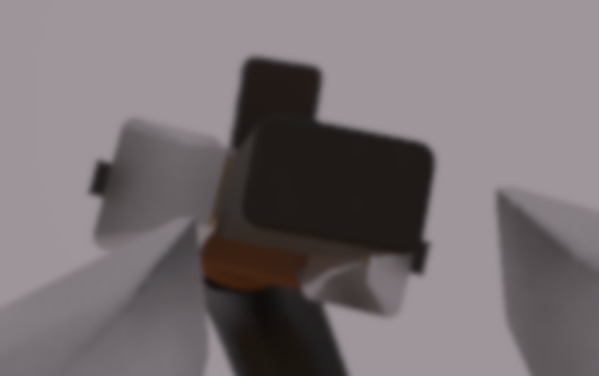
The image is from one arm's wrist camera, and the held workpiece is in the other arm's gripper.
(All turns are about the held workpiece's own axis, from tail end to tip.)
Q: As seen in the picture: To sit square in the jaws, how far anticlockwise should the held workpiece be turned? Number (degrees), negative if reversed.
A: -3
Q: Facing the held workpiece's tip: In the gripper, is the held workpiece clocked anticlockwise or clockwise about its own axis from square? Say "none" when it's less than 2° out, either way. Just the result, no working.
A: Anticlockwise
